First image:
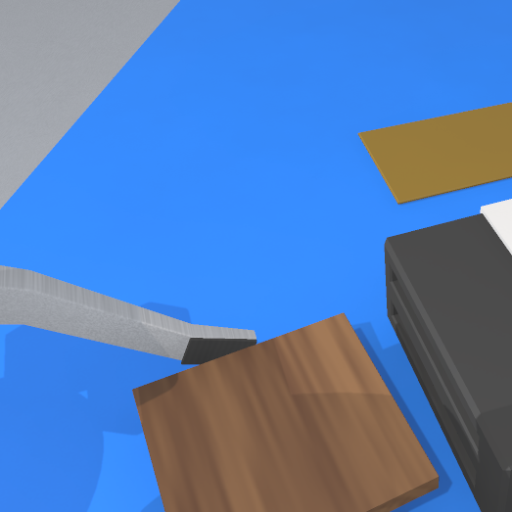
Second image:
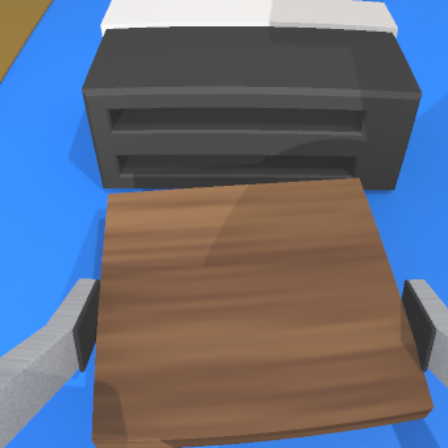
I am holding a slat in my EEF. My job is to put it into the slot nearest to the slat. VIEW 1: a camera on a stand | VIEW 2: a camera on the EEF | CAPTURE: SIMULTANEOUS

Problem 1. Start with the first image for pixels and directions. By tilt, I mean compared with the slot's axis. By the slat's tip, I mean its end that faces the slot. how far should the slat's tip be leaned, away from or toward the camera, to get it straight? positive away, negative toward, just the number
-3°

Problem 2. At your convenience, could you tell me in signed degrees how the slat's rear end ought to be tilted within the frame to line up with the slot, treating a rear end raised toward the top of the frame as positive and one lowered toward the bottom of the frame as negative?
+4°

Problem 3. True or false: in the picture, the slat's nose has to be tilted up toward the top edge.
False

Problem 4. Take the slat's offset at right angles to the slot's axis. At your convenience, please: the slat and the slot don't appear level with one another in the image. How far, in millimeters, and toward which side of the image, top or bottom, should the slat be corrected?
Toward the bottom, 2 mm

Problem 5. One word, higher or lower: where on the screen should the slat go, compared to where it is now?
lower

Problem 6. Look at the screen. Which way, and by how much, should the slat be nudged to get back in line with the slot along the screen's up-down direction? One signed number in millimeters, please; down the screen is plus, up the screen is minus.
+2 mm

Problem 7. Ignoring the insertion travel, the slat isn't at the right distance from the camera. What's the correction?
Move it farther from the camera.
